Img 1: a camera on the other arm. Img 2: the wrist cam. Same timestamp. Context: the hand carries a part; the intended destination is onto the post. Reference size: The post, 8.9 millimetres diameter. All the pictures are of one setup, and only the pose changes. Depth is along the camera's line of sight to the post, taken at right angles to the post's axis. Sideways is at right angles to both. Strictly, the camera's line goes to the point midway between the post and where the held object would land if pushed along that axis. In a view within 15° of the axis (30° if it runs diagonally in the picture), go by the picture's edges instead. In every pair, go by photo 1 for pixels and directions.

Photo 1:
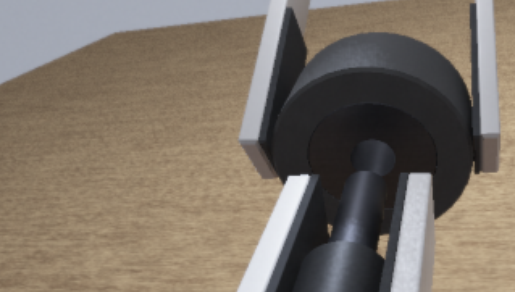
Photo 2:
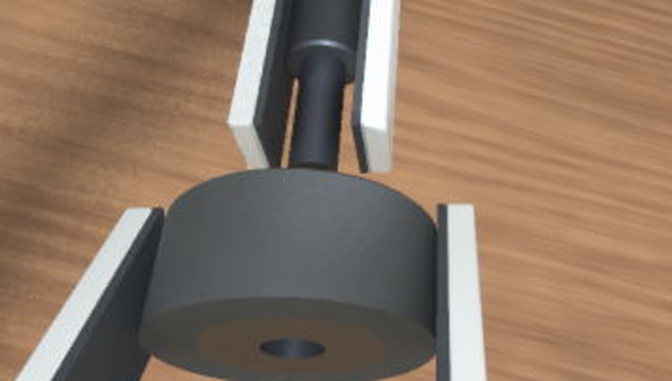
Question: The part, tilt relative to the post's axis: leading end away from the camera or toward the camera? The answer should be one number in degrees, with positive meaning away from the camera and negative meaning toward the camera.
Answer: 0

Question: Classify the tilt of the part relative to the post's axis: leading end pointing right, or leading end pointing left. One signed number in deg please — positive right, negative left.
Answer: 0

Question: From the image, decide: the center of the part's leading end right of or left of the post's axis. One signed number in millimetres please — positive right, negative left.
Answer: 0

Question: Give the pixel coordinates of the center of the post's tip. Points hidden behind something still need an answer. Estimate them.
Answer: (366, 188)

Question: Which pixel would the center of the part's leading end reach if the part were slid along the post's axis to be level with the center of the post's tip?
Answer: (366, 188)

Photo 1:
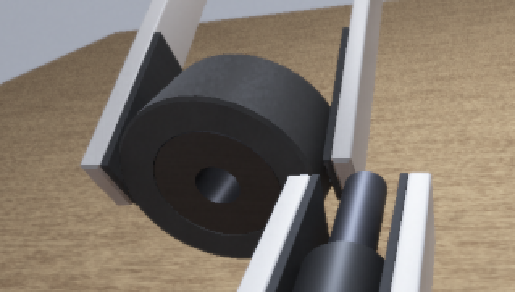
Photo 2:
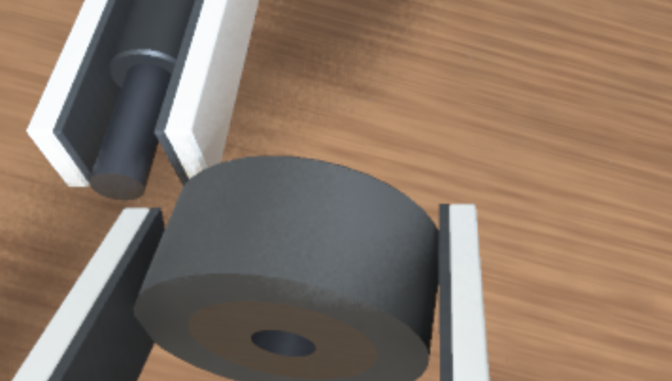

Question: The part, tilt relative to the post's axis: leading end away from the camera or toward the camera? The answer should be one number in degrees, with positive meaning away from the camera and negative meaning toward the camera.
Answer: 5

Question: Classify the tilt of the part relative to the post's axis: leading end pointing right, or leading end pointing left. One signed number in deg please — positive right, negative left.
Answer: -5

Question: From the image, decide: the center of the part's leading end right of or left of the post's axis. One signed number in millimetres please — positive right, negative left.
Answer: -29

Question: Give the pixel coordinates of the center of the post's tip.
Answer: (366, 188)

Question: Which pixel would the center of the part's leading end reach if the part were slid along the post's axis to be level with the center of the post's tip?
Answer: (205, 206)

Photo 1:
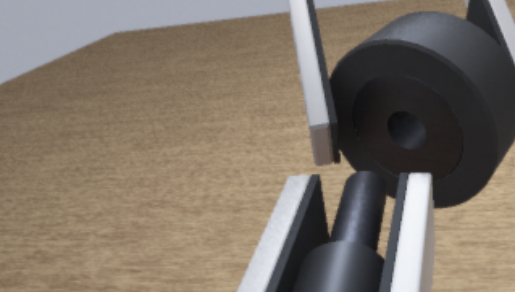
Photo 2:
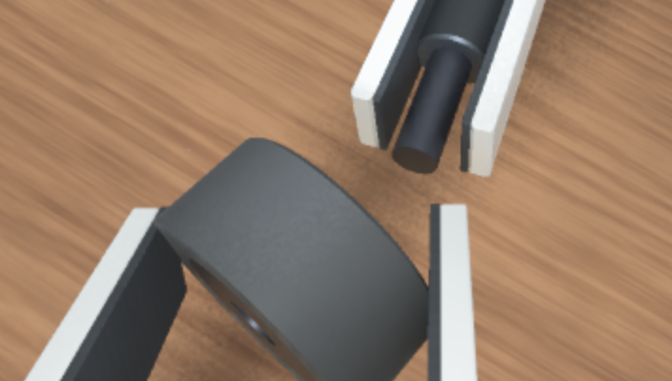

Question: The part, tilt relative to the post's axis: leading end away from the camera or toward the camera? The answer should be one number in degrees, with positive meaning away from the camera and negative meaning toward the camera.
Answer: 5

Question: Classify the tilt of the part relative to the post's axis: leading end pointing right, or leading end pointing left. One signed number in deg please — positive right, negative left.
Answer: -22

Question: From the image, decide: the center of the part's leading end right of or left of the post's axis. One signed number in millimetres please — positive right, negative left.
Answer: 6

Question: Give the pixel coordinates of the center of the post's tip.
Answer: (366, 188)

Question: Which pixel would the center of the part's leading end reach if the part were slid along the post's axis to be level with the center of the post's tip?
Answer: (398, 177)

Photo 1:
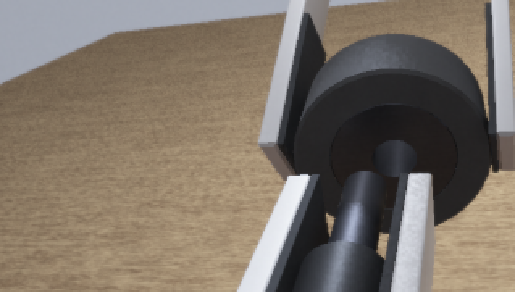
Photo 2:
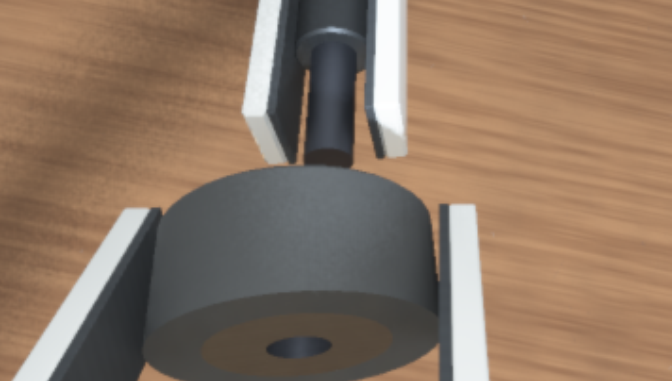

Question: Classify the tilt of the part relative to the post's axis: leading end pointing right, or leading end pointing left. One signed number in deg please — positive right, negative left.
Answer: 4

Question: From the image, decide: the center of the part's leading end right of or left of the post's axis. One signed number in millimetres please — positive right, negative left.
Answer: 5

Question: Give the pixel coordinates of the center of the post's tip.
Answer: (366, 188)

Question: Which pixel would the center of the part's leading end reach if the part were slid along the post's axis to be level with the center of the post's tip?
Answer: (388, 193)
